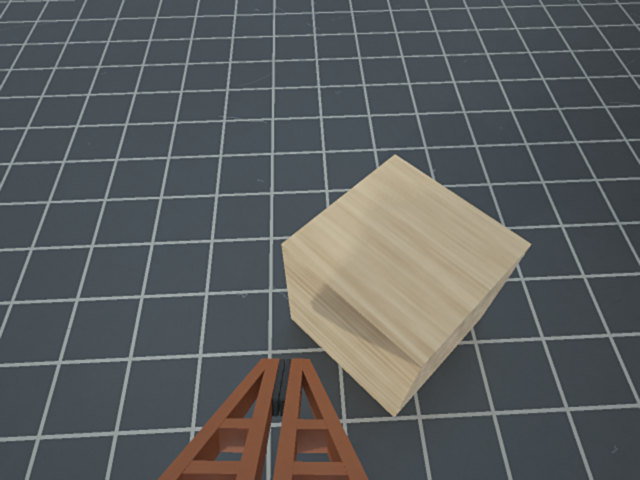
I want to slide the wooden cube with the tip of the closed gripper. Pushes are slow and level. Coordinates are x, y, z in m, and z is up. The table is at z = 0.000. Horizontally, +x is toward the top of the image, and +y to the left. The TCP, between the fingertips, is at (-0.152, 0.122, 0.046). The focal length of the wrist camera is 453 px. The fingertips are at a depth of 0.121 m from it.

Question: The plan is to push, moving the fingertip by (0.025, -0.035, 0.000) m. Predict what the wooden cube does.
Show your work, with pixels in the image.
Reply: The push goes from (285, 366) to (407, 283).
In the image, it goes mostly right.
The center of mass is at (394, 286). Projected to the push's height, it's at (402, 256).
The push's line passes below the center of mass.
Pushing right, below the center of mass, turns it counterclockwise.
Answer: It slides, and turns counterclockwise by about 20° (seen from above).

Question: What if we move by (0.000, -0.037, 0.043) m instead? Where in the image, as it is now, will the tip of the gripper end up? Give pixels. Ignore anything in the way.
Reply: (463, 290)

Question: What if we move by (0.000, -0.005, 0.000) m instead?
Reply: (305, 366)
